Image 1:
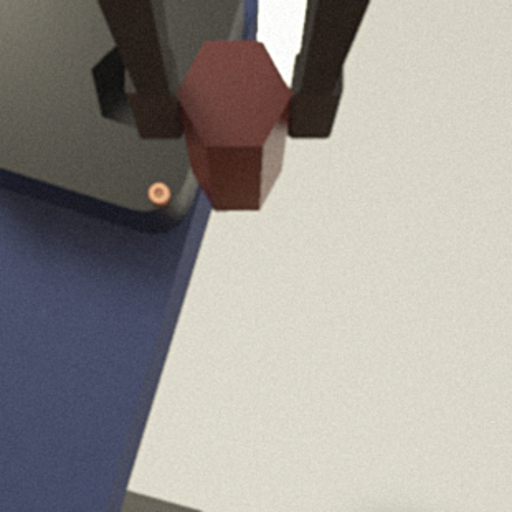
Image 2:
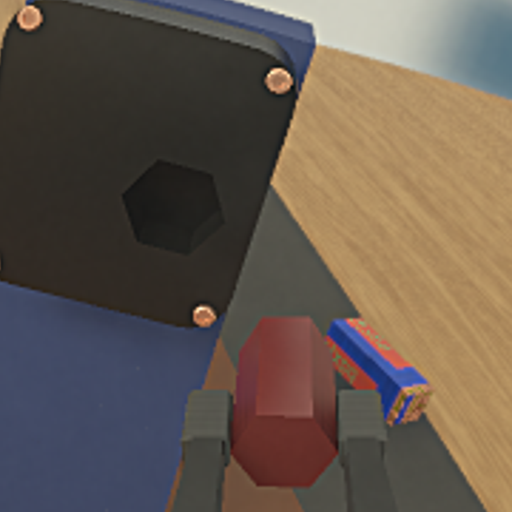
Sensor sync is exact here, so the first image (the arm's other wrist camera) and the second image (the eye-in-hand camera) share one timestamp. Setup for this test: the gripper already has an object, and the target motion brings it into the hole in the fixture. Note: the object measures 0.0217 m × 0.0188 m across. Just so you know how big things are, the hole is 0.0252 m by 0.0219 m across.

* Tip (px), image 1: (236, 171)
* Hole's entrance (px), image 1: (136, 83)
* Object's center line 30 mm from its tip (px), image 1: (234, 107)
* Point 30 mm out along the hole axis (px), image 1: (114, 4)
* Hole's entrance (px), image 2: (173, 208)
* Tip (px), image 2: (286, 351)
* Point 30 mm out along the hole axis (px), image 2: (154, 266)
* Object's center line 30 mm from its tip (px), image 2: (284, 435)
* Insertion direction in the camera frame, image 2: [0.01, -0.62, 0.79]
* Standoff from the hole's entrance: 15.9 mm
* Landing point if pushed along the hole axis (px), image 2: (286, 316)
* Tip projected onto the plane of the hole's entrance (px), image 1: (237, 197)

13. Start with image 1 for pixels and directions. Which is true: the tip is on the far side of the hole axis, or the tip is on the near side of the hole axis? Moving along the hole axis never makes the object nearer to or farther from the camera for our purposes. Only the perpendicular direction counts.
Near side

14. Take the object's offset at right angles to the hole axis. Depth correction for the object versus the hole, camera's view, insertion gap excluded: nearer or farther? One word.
farther

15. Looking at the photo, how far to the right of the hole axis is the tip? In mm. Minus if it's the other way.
21.2

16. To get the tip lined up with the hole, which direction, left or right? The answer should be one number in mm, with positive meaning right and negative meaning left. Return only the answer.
-21.2

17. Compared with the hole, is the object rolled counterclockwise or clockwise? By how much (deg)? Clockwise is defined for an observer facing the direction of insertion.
Counterclockwise, 18°

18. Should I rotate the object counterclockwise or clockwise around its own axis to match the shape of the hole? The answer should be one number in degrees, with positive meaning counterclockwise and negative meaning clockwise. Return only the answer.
-18

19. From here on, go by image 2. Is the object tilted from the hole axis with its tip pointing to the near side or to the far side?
Near side

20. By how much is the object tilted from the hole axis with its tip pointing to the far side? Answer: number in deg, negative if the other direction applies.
-2

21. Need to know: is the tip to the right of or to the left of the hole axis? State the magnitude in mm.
Right, 30.5 mm

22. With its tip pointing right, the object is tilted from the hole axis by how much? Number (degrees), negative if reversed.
0
